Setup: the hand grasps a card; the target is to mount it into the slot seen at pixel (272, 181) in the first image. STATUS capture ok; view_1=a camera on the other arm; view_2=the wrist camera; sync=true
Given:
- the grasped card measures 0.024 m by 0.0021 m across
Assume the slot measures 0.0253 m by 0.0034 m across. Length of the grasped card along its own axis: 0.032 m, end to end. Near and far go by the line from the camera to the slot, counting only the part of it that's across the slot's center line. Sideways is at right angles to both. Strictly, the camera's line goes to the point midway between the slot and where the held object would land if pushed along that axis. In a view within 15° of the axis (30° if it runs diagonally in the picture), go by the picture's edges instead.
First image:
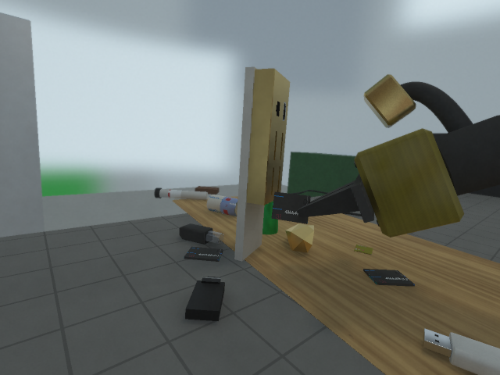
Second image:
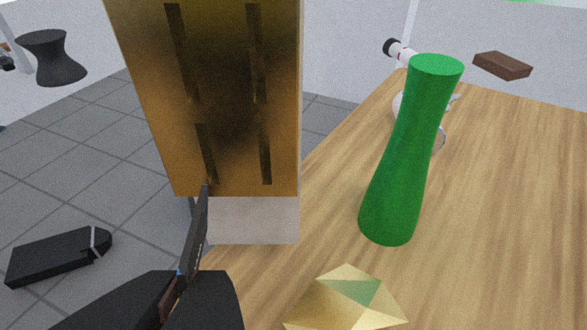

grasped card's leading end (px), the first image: x=273, y=205
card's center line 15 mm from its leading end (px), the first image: x=289, y=207
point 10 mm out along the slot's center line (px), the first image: x=283, y=182
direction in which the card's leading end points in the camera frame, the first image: [-0.92, -0.11, 0.38]
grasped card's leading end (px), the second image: x=204, y=208
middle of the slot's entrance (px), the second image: x=208, y=156
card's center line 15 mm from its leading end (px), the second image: x=195, y=244
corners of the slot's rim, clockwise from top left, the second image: x=194, y=123, x=206, y=123, x=219, y=184, x=209, y=184
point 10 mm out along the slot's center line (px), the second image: x=201, y=178
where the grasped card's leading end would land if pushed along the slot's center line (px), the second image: x=207, y=200
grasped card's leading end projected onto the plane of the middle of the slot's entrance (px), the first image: x=269, y=204

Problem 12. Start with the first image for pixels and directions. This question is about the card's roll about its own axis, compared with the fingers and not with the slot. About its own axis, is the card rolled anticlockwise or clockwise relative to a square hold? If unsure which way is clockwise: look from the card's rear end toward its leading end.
clockwise

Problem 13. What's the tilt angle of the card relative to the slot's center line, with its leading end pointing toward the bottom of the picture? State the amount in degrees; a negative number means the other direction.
1

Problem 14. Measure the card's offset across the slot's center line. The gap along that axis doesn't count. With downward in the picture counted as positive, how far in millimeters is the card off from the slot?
+21 mm

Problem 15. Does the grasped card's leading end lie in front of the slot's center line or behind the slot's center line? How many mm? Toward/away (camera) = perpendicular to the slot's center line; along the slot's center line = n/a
0 mm

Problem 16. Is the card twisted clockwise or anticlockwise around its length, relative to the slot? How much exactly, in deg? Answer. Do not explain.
clockwise, 11 deg

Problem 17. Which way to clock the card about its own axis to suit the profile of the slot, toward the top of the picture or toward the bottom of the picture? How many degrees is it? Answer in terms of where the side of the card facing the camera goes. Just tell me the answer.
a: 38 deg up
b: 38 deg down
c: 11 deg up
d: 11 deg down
d
